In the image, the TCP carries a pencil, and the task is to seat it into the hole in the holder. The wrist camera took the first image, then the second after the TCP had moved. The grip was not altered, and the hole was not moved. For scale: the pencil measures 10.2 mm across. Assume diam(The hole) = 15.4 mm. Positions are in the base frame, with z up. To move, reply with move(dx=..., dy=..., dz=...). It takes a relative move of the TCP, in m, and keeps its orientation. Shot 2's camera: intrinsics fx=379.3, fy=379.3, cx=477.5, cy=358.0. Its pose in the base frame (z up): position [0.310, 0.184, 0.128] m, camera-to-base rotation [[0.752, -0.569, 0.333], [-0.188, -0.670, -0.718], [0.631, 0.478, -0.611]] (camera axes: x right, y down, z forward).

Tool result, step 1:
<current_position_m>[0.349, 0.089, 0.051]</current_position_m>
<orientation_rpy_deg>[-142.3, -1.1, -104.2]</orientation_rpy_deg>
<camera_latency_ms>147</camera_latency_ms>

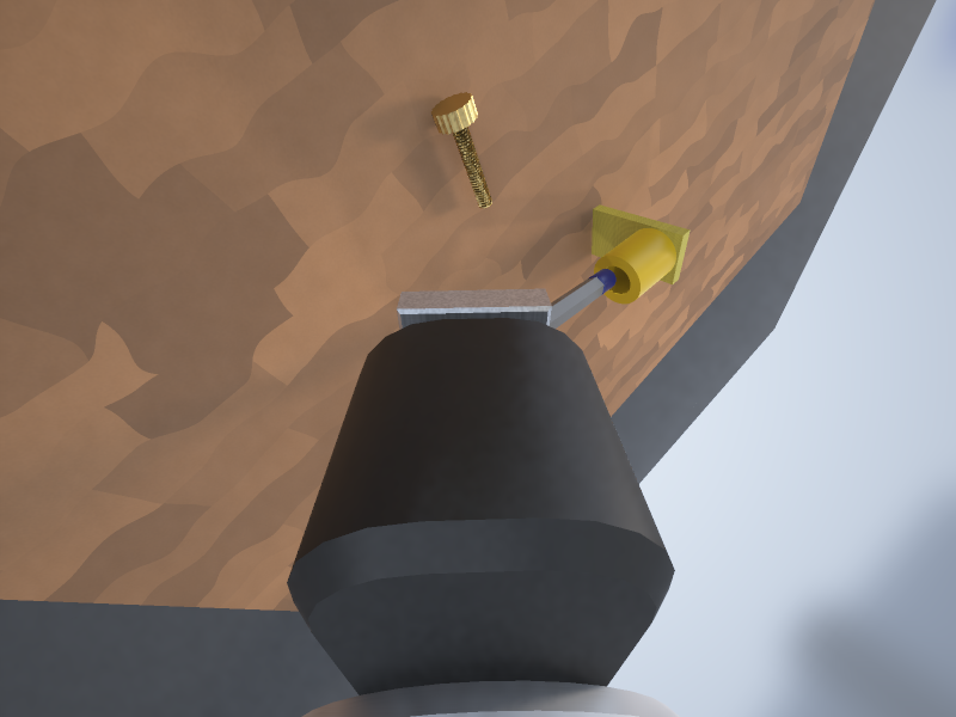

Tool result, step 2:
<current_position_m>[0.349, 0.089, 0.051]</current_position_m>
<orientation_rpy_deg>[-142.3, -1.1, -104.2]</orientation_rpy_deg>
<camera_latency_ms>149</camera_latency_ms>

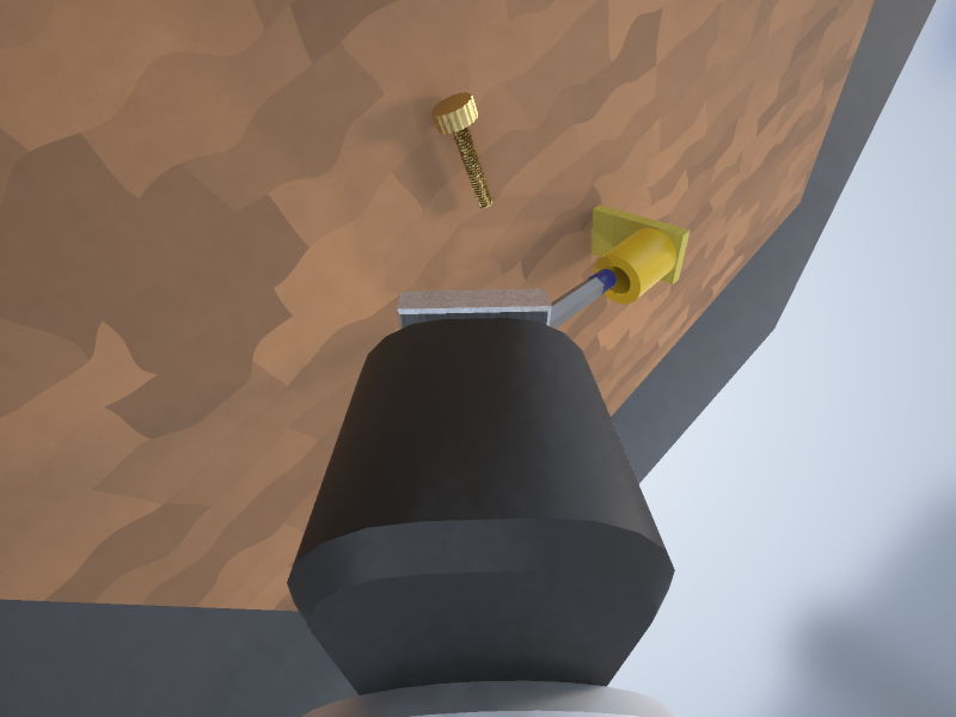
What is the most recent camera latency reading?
149 ms
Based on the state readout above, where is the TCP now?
[0.349, 0.089, 0.051]
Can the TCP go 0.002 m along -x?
move(dx=-0.002, dy=0.000, dz=0.000)
